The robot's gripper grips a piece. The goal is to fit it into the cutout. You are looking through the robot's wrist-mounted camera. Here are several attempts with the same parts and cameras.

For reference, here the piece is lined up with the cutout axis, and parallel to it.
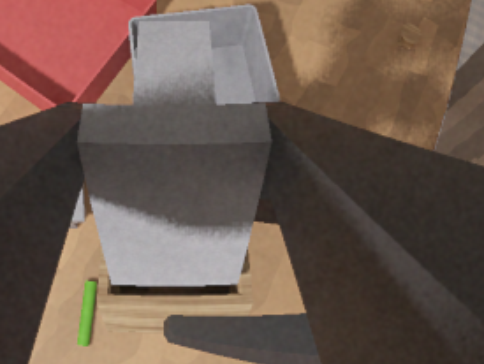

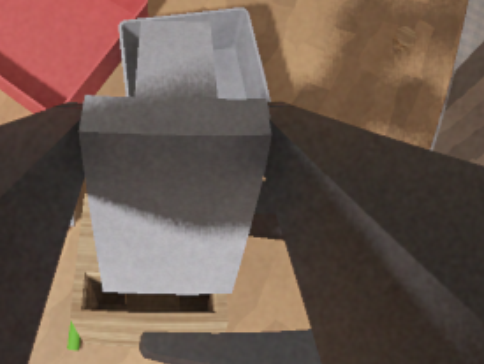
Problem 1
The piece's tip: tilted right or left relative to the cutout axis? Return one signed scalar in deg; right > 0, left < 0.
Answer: -2
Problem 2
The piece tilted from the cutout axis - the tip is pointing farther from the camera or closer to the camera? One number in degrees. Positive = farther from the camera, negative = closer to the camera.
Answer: -4
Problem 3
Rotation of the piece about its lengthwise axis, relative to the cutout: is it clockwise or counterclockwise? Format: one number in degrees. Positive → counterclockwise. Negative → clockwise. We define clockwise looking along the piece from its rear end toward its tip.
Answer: 0
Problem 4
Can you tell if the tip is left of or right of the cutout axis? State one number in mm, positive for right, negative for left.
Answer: 6
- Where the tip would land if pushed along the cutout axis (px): [168, 249]

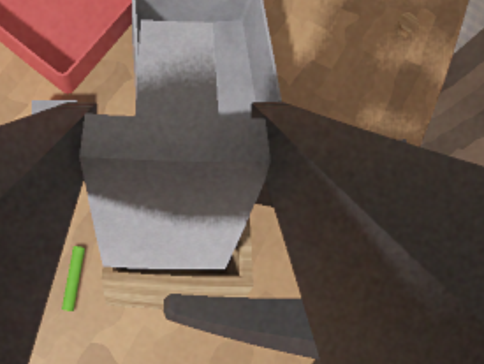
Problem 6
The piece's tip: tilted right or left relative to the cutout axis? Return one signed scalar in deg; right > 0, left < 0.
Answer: 0
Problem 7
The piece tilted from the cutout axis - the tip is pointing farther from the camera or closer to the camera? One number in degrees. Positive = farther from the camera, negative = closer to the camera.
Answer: 3
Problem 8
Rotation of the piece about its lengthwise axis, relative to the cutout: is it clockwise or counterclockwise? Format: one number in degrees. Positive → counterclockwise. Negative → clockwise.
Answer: 2
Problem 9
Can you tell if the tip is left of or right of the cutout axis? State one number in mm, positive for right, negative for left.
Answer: -5
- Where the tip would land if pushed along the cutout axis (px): [164, 220]

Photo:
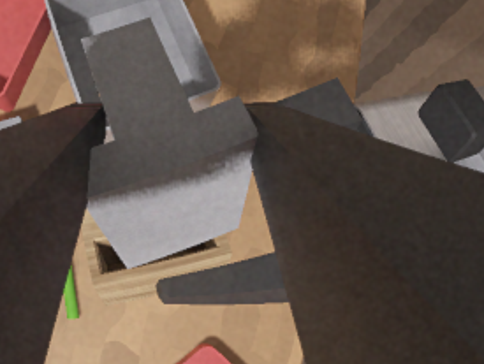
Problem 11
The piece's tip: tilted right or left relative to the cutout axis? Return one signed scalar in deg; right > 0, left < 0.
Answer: 2
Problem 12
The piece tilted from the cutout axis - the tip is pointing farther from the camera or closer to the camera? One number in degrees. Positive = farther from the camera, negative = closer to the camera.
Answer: 7
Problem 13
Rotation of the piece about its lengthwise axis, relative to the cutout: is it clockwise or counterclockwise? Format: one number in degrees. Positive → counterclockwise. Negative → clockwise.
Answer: 6
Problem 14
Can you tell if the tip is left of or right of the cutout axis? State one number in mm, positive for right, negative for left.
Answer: 6
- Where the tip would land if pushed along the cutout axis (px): [164, 212]

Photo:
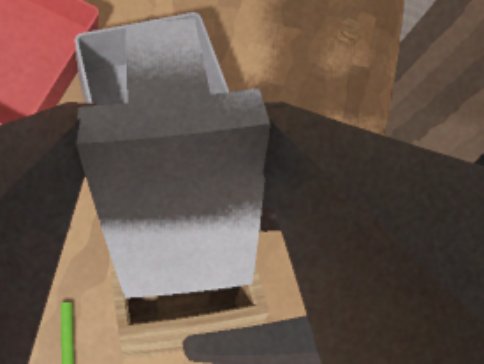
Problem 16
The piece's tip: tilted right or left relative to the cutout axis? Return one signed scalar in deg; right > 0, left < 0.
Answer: 5
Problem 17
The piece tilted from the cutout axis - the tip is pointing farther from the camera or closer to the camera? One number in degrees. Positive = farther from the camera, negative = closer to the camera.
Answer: -2
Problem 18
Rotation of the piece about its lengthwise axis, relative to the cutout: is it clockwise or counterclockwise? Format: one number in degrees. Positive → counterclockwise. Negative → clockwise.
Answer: -4
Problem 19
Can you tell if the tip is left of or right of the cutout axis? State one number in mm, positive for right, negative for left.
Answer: -1
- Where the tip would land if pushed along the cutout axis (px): [181, 256]

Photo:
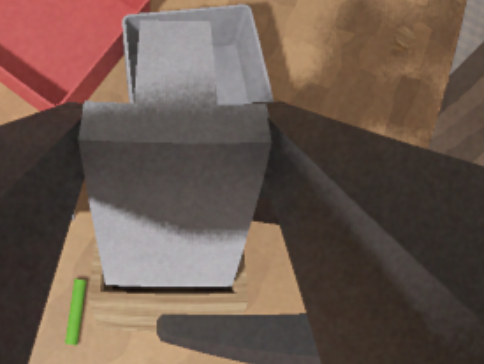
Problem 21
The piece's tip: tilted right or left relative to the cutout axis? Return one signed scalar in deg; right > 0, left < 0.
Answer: 0
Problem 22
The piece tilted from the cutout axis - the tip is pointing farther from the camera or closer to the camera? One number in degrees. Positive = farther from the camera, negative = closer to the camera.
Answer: 0
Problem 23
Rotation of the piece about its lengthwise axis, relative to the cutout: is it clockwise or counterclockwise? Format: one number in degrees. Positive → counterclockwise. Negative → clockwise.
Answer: 0
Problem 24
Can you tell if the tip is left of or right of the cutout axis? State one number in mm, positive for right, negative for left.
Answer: 0
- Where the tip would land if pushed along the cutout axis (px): [169, 236]
